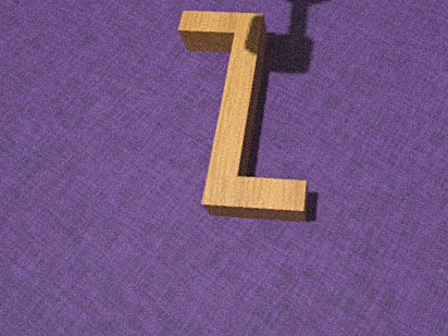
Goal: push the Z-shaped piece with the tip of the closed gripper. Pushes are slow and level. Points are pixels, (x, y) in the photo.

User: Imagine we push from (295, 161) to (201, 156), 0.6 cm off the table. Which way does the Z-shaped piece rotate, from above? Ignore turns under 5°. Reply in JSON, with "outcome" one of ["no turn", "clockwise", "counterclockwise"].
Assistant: {"outcome": "clockwise"}
